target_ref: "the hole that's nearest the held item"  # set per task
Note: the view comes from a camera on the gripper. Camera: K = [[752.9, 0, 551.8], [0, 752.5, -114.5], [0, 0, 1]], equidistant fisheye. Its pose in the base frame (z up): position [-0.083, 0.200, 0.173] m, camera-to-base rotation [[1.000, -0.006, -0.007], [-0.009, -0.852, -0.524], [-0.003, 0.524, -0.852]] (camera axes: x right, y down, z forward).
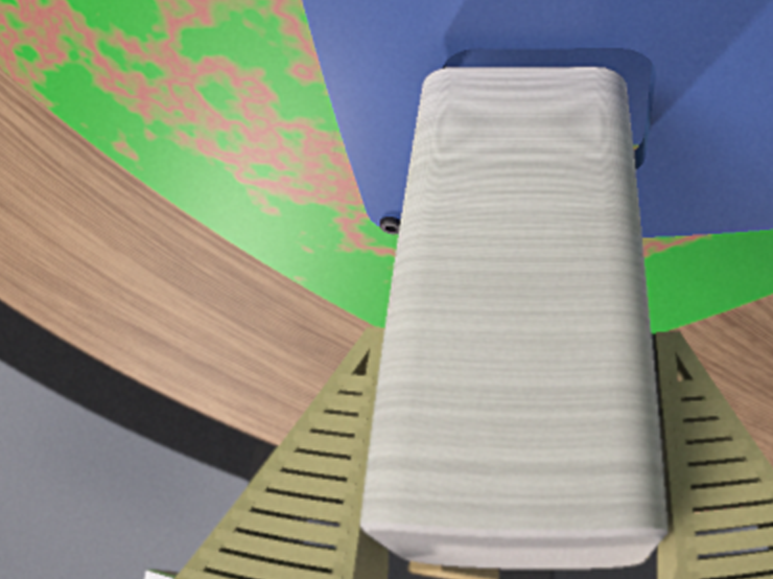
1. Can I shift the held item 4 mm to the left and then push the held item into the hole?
No. That move goes the wrong way. Shift the held item 4 mm to the right. Then guide it straight in.

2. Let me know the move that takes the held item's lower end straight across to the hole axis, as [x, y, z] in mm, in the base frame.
[4.3, -0.9, 0.0]

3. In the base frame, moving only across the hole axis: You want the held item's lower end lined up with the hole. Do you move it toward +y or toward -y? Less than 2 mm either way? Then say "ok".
ok

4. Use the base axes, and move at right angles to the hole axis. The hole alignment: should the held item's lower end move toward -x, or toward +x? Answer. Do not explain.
+x

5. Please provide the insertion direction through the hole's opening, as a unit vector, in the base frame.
[0.00, 0.00, -1.00]

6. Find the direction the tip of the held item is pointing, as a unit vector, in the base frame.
[-0.01, 0.00, -1.00]

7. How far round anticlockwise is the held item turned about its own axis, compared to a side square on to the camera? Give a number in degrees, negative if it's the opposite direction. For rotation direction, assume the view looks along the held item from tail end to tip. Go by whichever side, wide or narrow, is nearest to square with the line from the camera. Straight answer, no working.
+3
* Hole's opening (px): [549, 120]
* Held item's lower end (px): [526, 131]
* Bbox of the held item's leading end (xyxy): [424, 66, 623, 183]
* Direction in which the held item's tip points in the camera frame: [0.00, -0.52, 0.85]
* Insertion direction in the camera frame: [0.00, -0.52, 0.85]
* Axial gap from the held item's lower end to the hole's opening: 4 mm
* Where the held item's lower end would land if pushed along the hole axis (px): [527, 117]
